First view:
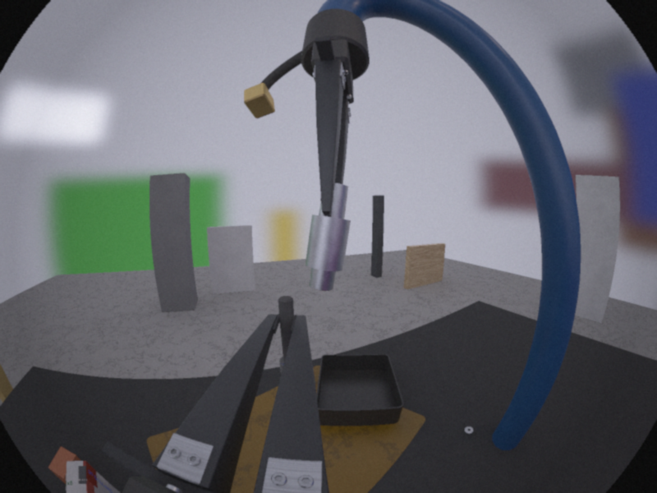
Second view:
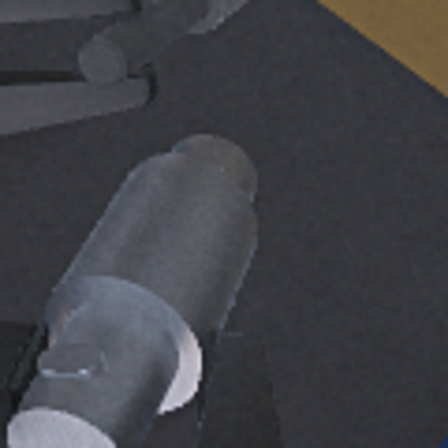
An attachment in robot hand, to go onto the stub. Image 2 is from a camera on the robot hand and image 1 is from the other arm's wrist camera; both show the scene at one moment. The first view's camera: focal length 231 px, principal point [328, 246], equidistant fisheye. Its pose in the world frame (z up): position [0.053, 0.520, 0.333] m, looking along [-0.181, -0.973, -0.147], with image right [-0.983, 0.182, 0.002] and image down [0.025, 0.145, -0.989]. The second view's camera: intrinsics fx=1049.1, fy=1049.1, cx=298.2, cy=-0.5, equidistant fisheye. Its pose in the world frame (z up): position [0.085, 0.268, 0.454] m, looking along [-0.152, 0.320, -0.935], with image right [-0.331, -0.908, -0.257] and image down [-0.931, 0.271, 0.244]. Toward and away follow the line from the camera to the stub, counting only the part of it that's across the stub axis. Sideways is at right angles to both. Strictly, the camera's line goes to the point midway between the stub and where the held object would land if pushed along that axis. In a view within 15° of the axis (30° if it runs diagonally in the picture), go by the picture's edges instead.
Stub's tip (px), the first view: [285, 297]
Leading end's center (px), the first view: [321, 286]
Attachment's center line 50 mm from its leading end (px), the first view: [331, 220]
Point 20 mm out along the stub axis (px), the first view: [284, 269]
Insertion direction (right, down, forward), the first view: [0.00, 0.99, 0.15]
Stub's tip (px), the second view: [100, 64]
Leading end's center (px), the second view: [211, 174]
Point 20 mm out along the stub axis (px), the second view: [53, 97]
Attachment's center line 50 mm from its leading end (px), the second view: [125, 339]
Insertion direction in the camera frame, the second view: [0.26, -0.24, 0.94]
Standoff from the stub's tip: 1.5 mm
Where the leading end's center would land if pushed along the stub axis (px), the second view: [214, 171]
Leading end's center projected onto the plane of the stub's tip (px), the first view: [321, 288]
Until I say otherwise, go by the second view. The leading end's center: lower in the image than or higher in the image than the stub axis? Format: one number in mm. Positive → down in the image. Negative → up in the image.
+30.6
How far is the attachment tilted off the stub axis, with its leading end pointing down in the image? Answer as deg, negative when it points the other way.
-8
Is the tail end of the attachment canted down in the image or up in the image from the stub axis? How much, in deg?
Down, 8°
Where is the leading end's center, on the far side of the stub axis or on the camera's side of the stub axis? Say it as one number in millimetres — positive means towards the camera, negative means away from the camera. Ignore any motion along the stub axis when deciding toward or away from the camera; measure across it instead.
+2.9
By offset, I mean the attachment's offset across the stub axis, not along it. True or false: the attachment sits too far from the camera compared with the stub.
False
